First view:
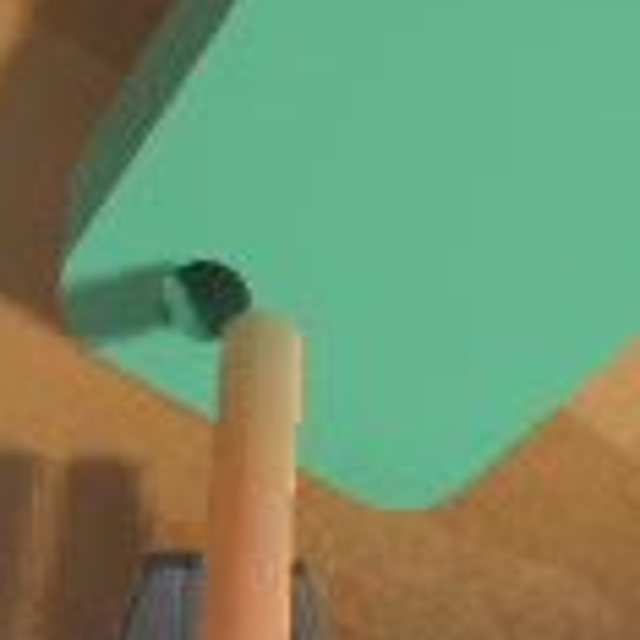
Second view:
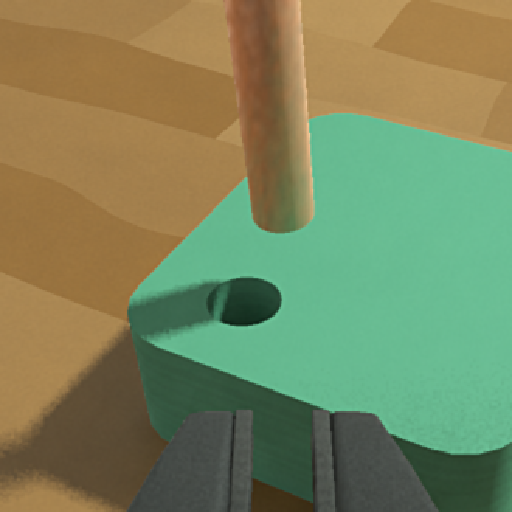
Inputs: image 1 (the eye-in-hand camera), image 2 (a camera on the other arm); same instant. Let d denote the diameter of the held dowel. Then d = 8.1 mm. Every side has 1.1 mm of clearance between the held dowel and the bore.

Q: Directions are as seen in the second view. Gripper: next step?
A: Swing the held dowel's back end 2 degrees right and 2 degrees away from the camera, pivoting on its leading end. Shift the held dowel 6 mm left and 4 mm towards the camera. Then guide it straight in.
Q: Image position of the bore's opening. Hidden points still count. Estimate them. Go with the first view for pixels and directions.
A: (204, 302)
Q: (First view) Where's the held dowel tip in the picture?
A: (260, 343)
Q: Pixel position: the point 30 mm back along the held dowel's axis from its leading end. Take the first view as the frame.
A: (247, 562)
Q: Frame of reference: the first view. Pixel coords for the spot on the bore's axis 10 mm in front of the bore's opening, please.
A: (202, 360)
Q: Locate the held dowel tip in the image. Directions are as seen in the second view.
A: (283, 213)
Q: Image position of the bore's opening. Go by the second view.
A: (244, 301)
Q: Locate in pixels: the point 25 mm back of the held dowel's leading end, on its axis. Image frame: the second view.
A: (264, 29)
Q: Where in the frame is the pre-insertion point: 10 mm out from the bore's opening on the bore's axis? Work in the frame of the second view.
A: (238, 241)
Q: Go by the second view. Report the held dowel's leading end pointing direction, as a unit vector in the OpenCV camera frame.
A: [0.08, 0.62, 0.78]
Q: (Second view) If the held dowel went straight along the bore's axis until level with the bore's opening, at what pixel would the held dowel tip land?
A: (286, 281)
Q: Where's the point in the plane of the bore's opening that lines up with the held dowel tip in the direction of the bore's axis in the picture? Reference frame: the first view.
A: (260, 276)
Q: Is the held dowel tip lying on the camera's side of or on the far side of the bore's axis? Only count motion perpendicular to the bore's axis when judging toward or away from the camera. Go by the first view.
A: Camera's side
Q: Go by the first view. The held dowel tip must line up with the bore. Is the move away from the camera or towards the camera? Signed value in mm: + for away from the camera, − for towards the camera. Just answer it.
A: 3
